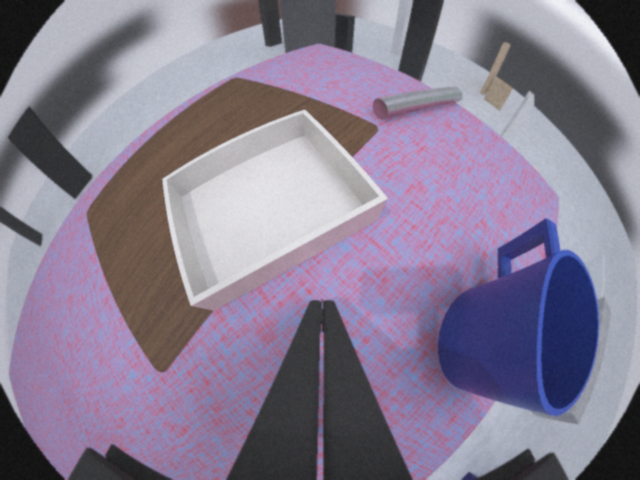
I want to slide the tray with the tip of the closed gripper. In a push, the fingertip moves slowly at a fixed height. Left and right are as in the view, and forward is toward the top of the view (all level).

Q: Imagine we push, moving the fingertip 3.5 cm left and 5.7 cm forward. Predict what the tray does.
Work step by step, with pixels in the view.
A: The push goes from (322, 304) to (270, 216).
In the view, it goes mostly up.
The center of mass is at (261, 198). Projected to the push's height, it's at (256, 188).
The push's line passes through the center of mass.
Pushing up, through the center of mass, slides it with almost no turn.
Answer: It slides along with almost no turn.
